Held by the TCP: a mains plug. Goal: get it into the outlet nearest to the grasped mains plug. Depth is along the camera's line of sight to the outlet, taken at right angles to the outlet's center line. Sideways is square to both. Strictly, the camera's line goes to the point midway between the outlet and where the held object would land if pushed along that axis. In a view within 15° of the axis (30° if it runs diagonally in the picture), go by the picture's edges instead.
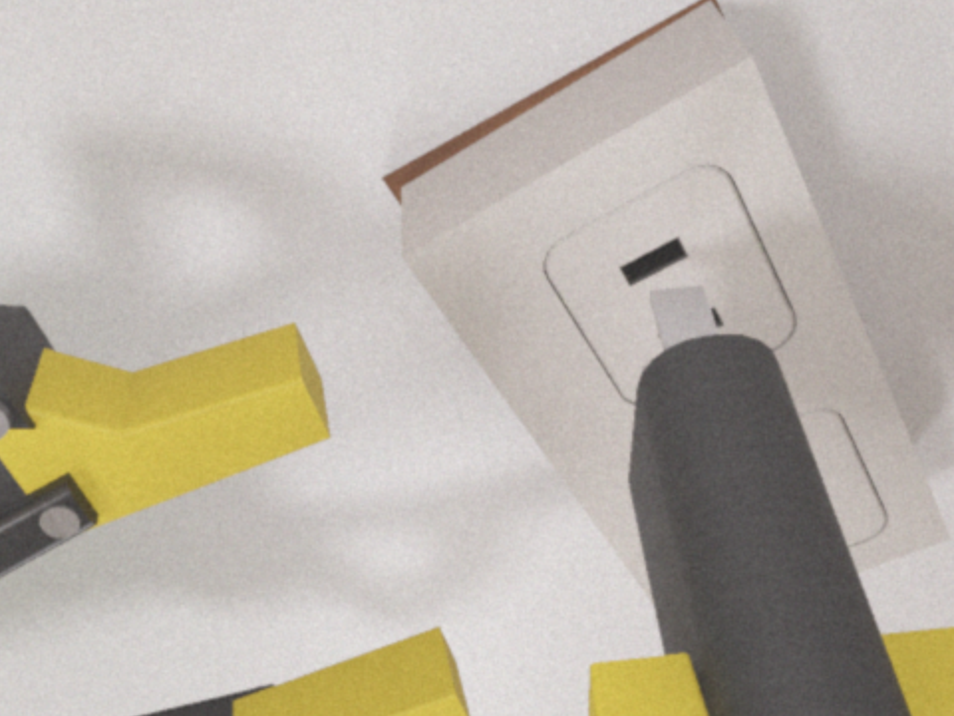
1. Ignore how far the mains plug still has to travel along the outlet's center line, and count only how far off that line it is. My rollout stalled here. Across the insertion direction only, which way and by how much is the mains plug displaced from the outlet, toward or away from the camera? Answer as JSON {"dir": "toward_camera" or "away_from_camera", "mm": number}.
{"dir": "toward_camera", "mm": 2}
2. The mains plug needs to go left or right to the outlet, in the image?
Right
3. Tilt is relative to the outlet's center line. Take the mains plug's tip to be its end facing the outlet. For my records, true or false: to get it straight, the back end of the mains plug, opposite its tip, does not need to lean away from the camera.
True
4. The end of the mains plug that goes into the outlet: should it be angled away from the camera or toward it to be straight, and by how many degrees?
Away from the camera, 7°
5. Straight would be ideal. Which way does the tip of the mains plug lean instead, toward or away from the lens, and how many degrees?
Toward the lens, 7°
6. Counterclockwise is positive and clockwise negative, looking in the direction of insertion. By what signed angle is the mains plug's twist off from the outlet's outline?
-27°
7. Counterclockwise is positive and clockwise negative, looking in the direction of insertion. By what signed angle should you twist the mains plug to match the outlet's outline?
+27°
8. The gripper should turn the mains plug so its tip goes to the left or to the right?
So the tip goes to the left.
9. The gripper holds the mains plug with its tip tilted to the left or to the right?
The tip is tilted to the right.
